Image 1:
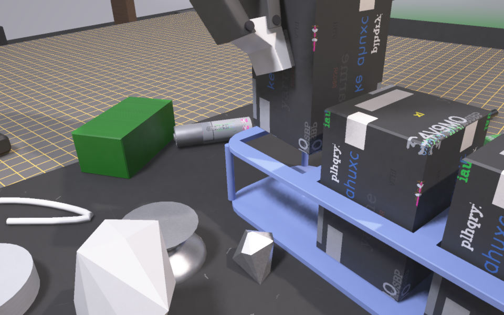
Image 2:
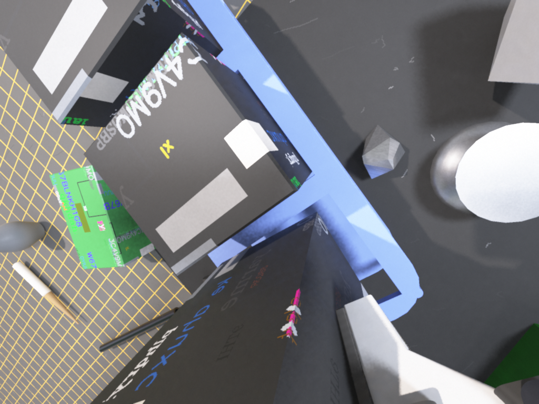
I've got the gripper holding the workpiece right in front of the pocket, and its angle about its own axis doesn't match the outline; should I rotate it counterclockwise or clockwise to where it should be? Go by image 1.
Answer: Rotate it 4.6° counterclockwise.
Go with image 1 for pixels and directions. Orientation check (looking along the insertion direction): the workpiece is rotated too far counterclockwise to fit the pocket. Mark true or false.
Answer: False
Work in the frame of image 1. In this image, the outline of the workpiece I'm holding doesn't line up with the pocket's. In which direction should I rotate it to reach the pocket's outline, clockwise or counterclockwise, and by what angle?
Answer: Counterclockwise, 4.6°.
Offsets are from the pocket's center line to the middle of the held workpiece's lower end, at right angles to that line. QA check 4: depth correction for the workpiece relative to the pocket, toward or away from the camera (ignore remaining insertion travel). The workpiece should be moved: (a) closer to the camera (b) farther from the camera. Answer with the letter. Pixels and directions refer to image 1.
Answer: a
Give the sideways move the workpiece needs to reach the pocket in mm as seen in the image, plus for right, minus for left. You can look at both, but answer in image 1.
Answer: -6 mm
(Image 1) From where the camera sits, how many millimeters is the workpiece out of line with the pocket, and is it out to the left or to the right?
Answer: 6 mm, to the right
